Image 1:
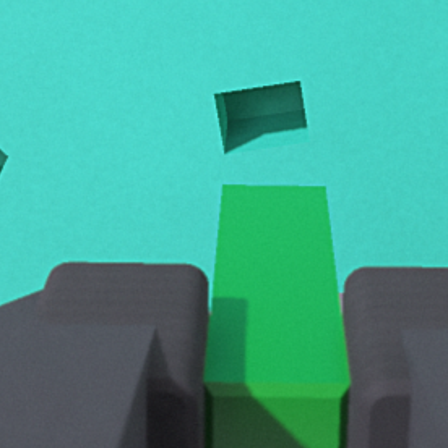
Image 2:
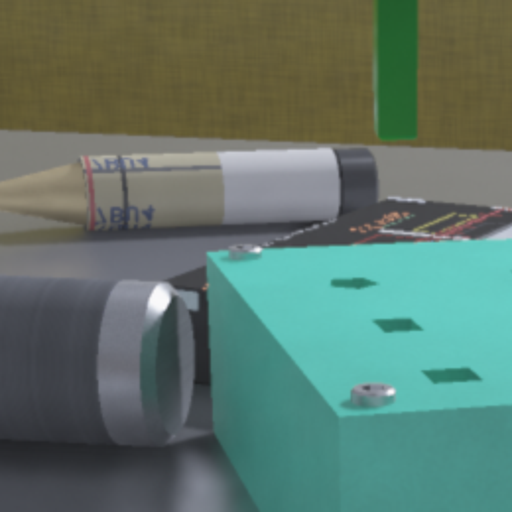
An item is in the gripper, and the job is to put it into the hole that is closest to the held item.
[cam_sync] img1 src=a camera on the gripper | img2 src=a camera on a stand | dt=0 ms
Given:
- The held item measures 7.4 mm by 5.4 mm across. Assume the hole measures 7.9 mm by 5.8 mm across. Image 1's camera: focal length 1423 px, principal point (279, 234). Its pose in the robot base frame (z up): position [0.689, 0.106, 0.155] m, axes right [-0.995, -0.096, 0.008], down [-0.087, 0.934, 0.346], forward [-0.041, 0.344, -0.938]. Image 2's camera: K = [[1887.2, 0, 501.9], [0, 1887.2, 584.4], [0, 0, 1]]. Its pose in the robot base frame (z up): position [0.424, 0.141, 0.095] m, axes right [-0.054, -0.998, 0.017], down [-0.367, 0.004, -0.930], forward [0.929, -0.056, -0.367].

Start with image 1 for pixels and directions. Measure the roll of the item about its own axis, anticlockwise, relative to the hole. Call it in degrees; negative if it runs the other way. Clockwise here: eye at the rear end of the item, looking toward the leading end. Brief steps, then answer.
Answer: Across its leading end, its midline runs from (229, 217) to (317, 218)
Matched to the hole, that would run from (230, 224) to (316, 211)
So it's rolled about 10° clockwise
Final answer: -10
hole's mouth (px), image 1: (262, 117)
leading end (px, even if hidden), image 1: (273, 217)
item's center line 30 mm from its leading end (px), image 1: (275, 406)
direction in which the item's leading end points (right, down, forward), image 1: [-0.01, -0.35, 0.94]
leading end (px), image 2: (395, 136)
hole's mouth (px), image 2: (397, 325)
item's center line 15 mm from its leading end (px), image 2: (395, 21)
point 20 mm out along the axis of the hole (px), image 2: (397, 182)
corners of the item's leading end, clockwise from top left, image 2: (378, 133), (409, 133), (413, 140), (381, 140)
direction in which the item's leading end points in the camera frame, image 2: [-0.02, 0.93, 0.37]
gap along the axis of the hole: 26.3 mm
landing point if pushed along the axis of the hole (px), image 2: (396, 326)
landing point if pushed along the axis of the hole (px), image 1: (272, 120)
